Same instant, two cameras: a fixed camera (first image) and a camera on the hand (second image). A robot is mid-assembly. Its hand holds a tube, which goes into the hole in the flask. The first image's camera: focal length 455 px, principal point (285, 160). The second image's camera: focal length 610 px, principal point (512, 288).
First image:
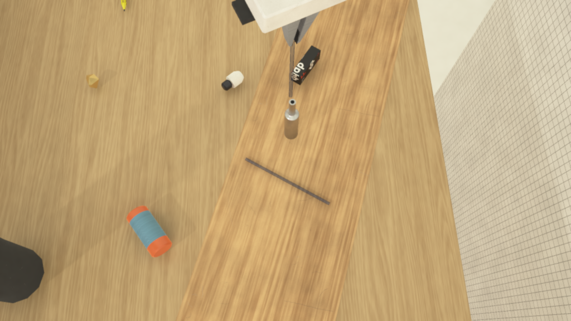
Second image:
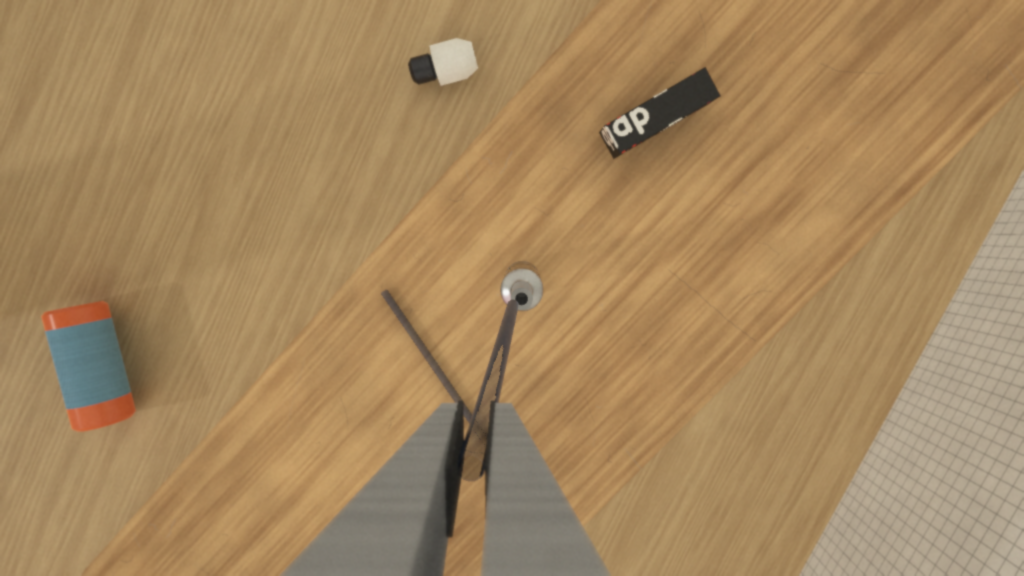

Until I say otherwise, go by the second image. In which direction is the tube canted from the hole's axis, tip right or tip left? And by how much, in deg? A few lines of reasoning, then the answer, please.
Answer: Tip at (512, 305)
50 mm back along its center line: (505, 334)
If it were straight, that would be at (510, 326)
The difference has a component of 4.8 px left
At about 3.3 px/mm, that's 4.8 / 3.3 = 1.5 mm
Its rear end leans asin(1.5 / 50) = 2° that way, so its tip points right
Answer: right, 2°
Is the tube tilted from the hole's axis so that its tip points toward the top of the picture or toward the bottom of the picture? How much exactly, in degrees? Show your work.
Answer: Tip at (512, 305)
50 mm back along its center line: (505, 334)
If it were straight, that would be at (510, 326)
The difference has a component of 8.6 px toward the bottom of the picture
At about 3.26 px/mm, that's 8.6 / 3.26 = 2.6 mm
Its rear end leans asin(2.6 / 50) = 3° that way, so its tip points toward the top of the picture
Answer: up, 3°
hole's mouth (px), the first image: (292, 102)
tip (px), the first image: (290, 96)
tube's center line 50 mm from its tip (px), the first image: (291, 77)
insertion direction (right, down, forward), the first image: [-0.01, 0.36, 0.93]
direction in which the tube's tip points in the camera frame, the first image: [-0.01, 0.30, 0.95]
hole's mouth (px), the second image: (521, 298)
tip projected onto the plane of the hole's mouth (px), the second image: (513, 299)
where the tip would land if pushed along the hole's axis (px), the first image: (290, 103)
